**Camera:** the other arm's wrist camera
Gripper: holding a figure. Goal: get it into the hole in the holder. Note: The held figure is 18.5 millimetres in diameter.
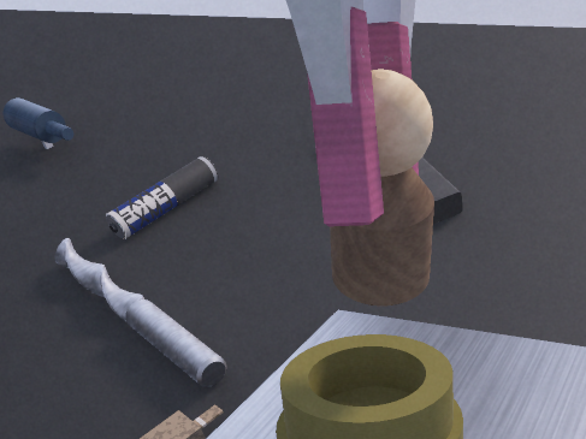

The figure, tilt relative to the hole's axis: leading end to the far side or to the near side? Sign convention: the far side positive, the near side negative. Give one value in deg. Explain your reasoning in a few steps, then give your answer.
If it were straight, the figure would be seen about 66° from end-on
It's seen about 51° from end-on
Its rear end leans 66 - 51 = 15° to the near side, so its leading end points to the far side
Answer: 15

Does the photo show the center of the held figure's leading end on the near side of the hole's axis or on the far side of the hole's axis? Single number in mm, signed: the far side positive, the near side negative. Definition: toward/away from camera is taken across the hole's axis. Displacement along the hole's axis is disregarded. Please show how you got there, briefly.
Leading end at [381, 275], hole at [367, 374]
Gap along the axis ≈ 18.0 mm
Pushed straight in, it lands at [385, 357]
Its miss has a component of 15.7 px to the far side
Scale that way ≈ 2.51 px/mm
Offset = 15.7 / 2.51 = 6.3 mm
Answer: 6.3

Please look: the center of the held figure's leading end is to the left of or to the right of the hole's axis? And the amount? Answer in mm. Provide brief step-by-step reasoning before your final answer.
Leading end at [381, 275], hole at [367, 374]
Gap along the axis ≈ 18.0 mm
Pushed straight in, it lands at [385, 357]
Its miss has a component of 19.1 px right
Scale that way ≈ 5.06 px/mm
Offset = 19.1 / 5.06 = 3.8 mm
Answer: 3.8 mm right

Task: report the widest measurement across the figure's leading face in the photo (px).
92

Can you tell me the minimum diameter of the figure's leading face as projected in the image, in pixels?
58

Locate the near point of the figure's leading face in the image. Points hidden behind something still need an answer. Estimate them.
[382, 306]

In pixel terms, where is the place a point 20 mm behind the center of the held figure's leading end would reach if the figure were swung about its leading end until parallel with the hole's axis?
[375, 172]
